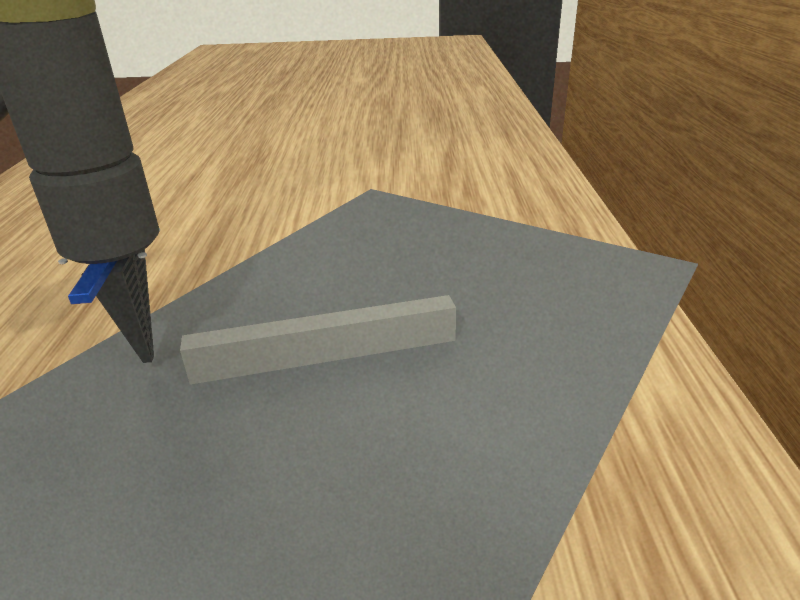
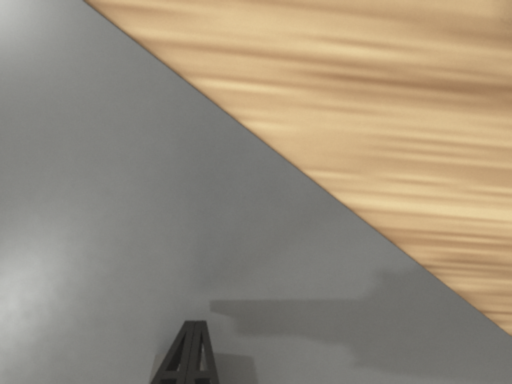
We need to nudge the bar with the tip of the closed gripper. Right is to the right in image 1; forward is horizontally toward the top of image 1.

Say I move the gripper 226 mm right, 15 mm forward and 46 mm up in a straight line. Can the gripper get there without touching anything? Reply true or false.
false
